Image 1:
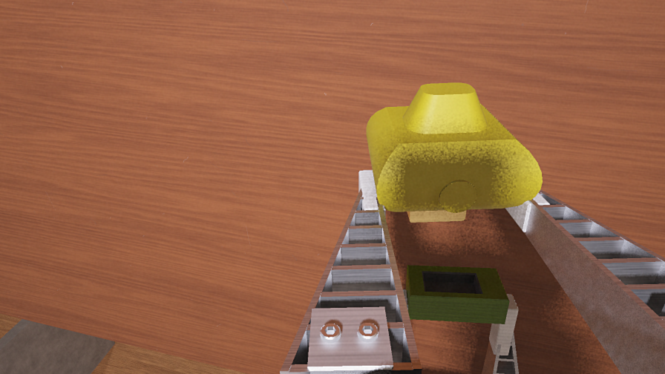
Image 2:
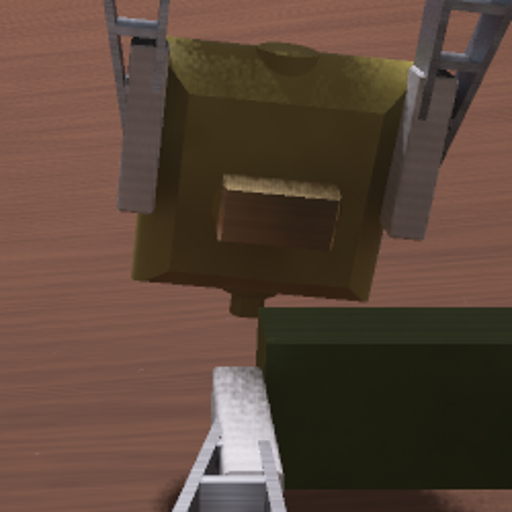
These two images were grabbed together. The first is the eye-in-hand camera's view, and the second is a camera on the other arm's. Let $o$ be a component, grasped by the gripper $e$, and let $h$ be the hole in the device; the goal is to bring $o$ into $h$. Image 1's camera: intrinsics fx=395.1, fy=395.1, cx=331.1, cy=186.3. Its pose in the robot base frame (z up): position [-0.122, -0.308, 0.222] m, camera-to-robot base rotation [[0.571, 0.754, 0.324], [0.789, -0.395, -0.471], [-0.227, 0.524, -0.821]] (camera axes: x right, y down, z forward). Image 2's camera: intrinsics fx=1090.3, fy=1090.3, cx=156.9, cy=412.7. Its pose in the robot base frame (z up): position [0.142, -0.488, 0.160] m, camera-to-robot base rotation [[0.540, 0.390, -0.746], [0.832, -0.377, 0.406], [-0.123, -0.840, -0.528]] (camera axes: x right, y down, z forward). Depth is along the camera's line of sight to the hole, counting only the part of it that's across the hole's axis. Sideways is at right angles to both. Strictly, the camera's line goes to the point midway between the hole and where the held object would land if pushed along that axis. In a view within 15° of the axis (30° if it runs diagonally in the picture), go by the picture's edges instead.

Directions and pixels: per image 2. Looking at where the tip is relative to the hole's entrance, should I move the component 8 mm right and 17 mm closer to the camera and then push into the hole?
No. That move goes the wrong way. Swing the component's back end 3° farther from the camera, pivoting on its tip. Turn it 6° clockwise, as seen from its back end. Shift the component 8 mm right and 17 mm farther from the camera. Then push it straight in.

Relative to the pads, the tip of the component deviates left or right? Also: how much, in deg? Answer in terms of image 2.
0°
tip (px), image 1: x=434, y=214
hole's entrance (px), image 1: x=451, y=282
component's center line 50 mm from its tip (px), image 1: x=445, y=108
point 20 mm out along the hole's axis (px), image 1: x=454, y=251
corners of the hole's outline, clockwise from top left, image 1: x=423, y=271, x=474, y=273, x=481, y=292, x=426, y=290
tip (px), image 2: x=279, y=220
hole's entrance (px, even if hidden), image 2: x=384, y=372
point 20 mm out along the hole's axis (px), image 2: x=364, y=328
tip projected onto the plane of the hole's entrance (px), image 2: x=308, y=306
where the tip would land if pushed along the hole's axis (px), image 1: x=426, y=296
